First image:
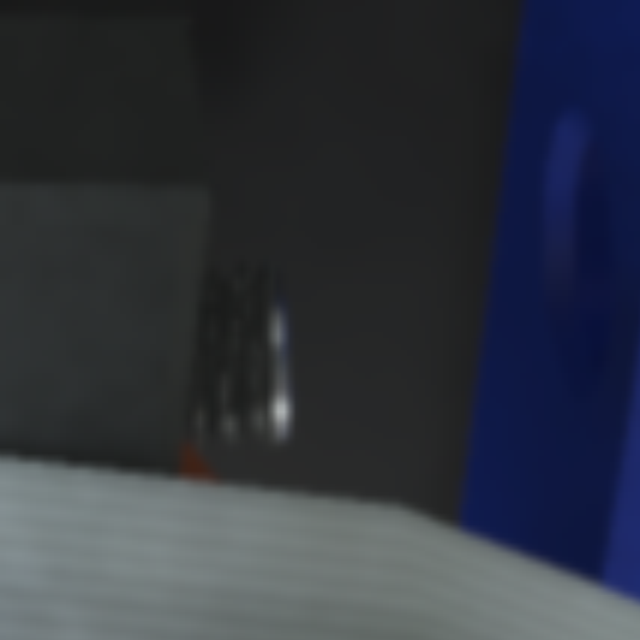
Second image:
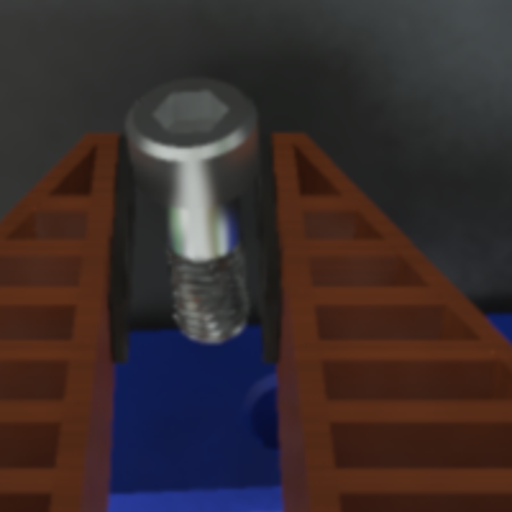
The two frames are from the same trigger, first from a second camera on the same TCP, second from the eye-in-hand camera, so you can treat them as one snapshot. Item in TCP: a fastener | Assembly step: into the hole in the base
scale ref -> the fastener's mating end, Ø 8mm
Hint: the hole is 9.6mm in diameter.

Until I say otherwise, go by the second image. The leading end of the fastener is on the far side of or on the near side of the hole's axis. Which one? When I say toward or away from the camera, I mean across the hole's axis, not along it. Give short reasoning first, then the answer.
The second image: tip at (213, 317), hole at (294, 411)
The first image: tip at (280, 352), hole at (576, 255)
Let g be the gap along the axis, d the offset away from the second image's camera, and s the offset to the right in the second image
s ≈ -8.6 mm
In the second image it looks 9.7 mm out along the axis: 0.62 g + 0.78 d + 0.04 s = 9.7
In the first image it looks 12.1 mm out along the axis: 0.97 g + 0.17 d - 0.15 s = 12.1
Solving: g = 10.3 mm, d = 4.7 mm
So: far side
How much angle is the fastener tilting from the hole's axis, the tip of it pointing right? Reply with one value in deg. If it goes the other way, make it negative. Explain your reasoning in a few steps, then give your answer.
Tip at (213, 317)
20 mm back along its center line: (197, 173)
If it were straight, that would be at (206, 177)
The difference has a component of 9.7 px left
At about 10.31 px/mm, that's 9.7 / 10.31 = 0.9 mm
Its tail end leans asin(0.9 / 20) = 3° that way, so its tip points right
So: 3
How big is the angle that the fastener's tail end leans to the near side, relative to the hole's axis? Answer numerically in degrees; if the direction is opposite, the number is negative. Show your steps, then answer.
Tip at (213, 317)
20 mm back along its center line: (197, 173)
If it were straight, that would be at (206, 177)
The difference has a component of 4.3 px to the far side
At about 6.89 px/mm, that's 4.3 / 6.89 = 0.6 mm
Its tail end leans asin(0.6 / 20) = 2° that way, so its tip points to the near side
So: -2
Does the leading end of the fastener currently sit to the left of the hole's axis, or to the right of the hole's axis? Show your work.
Tip at (213, 317), hole at (294, 411)
Gap along the axis ≈ 10.3 mm
Pushed straight in, it lands at (216, 379)
Its miss has a component of 78.3 px left
Scale that way ≈ 9.09 px/mm
Offset = 78.3 / 9.09 = 8.6 mm
So: left
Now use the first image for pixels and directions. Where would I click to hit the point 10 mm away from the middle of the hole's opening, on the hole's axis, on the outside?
(317, 265)
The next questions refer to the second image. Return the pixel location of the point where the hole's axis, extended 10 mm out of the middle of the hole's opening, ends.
(295, 351)
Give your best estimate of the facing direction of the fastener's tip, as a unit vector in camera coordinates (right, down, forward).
[0.09, 0.77, 0.63]
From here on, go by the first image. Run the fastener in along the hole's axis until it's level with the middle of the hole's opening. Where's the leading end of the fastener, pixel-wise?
(529, 343)
